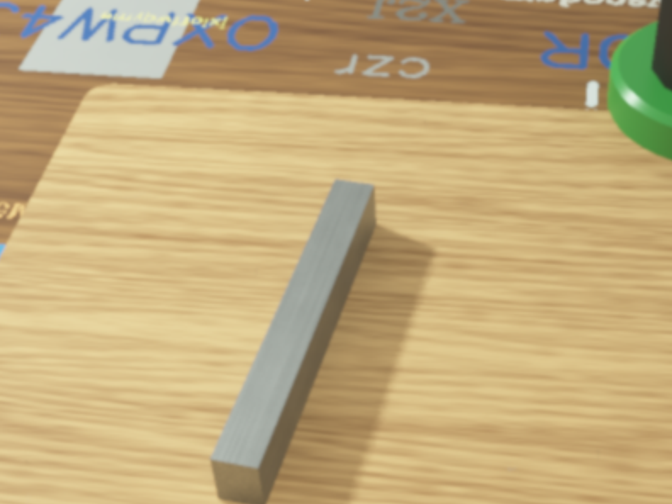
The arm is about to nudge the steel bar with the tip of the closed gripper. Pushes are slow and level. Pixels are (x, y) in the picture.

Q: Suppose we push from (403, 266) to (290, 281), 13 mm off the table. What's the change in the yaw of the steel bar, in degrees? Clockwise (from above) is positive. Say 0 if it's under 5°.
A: -22
